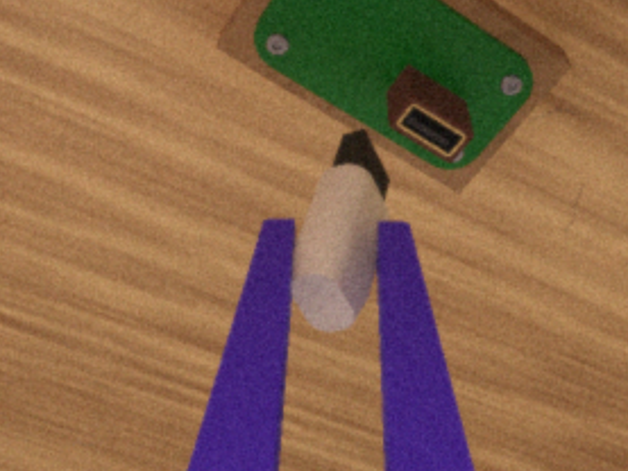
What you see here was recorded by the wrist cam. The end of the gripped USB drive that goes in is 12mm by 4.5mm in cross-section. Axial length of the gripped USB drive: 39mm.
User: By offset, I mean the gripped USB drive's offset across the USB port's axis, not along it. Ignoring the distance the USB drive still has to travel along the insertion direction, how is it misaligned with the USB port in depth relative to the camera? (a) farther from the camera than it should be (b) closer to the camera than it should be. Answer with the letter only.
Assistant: b
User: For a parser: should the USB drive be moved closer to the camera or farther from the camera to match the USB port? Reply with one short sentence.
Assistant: It should be moved farther from the camera.
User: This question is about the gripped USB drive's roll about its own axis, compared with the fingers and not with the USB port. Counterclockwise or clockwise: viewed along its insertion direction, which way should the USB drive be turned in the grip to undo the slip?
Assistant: It should be turned clockwise in the grip.
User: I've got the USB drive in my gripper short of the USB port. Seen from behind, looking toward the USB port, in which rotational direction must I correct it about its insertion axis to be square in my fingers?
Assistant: Clockwise
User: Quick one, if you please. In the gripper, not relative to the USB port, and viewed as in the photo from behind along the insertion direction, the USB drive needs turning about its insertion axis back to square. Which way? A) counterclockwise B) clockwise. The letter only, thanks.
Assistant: B
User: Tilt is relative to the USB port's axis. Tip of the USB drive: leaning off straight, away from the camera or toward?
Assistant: Toward
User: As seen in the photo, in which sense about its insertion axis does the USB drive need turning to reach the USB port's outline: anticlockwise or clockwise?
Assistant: anticlockwise
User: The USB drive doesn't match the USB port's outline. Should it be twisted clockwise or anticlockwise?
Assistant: anticlockwise
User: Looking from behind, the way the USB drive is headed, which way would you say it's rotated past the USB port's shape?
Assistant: Clockwise.
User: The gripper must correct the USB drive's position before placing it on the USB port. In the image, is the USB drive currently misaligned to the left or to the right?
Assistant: To the left
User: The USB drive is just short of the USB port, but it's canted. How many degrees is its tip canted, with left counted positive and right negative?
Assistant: -11.4°
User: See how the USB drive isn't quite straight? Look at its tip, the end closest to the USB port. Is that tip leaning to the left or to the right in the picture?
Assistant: Right
